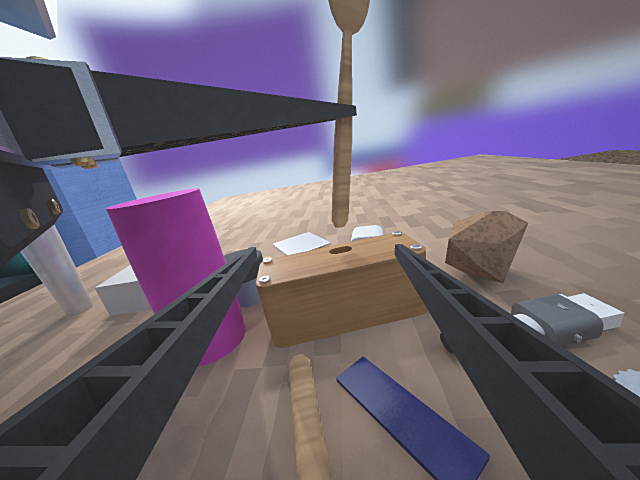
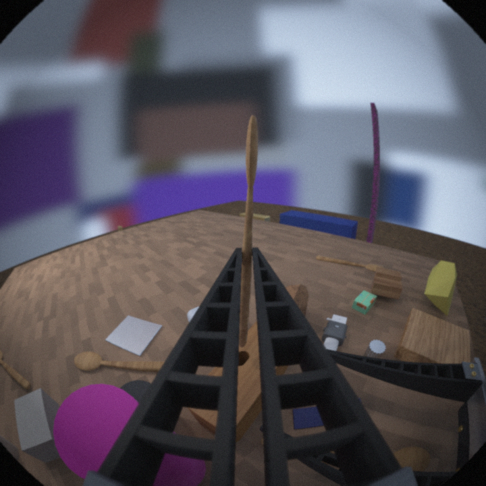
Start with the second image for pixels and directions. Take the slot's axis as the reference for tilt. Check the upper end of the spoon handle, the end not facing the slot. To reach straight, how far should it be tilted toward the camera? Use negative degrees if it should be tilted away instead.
9°
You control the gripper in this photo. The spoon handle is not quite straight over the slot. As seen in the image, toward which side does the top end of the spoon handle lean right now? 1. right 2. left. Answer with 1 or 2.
1
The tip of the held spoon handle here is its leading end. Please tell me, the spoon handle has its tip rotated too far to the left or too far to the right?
Too far to the left.
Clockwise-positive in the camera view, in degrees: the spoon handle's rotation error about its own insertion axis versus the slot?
-26°
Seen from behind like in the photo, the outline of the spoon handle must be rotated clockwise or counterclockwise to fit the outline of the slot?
clockwise
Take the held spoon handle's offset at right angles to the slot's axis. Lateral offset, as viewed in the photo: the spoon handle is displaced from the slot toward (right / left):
Right
